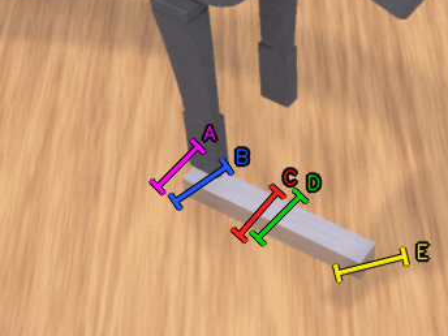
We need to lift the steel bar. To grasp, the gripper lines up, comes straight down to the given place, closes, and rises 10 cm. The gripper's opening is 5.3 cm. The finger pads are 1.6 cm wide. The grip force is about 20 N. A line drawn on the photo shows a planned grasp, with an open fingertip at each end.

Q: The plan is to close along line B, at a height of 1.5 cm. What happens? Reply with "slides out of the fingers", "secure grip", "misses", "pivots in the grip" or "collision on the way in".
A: pivots in the grip
